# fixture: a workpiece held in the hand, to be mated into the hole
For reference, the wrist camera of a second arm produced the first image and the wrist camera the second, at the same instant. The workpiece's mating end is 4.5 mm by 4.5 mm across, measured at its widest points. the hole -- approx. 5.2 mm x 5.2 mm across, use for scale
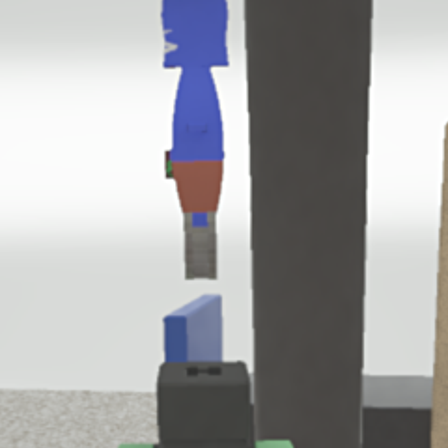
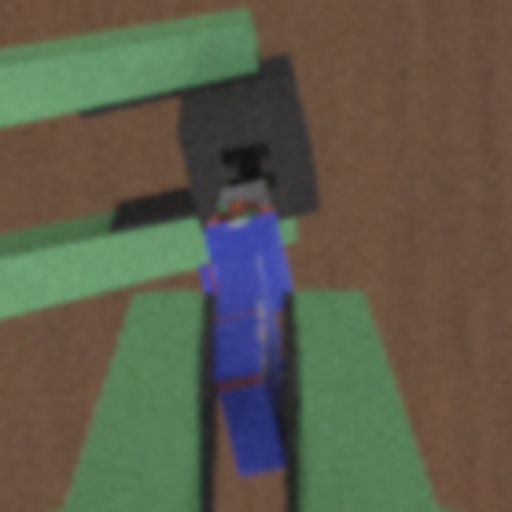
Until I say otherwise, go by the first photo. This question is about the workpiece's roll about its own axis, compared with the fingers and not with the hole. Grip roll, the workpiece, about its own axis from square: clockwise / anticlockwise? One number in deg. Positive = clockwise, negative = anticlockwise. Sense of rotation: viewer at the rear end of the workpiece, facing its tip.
-12
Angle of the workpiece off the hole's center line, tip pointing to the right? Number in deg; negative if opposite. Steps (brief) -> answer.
Tip at [201, 277]
30 mm back along its center line: [195, 45]
If it were straight, that would be at [197, 45]
The difference has a component of 1.5 px to the left
At about 7.71 px/mm, that's 1.5 / 7.71 = 0.2 mm
Its rear end leans asin(0.2 / 30) = 0° that way
So: 0
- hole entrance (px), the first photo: [203, 371]
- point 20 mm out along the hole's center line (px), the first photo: [200, 229]
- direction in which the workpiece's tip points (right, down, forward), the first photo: [0.02, 0.95, 0.30]
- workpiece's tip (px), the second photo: [247, 205]
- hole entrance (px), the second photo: [248, 169]
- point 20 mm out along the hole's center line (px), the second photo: [248, 225]
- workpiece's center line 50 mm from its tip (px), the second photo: [249, 398]
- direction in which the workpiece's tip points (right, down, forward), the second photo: [0.01, -0.32, 0.95]
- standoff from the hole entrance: 13.4 mm
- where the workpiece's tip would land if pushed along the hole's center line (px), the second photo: [247, 169]
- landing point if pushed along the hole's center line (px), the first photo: [203, 371]
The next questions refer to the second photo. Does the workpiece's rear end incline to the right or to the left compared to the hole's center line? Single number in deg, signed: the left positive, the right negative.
0
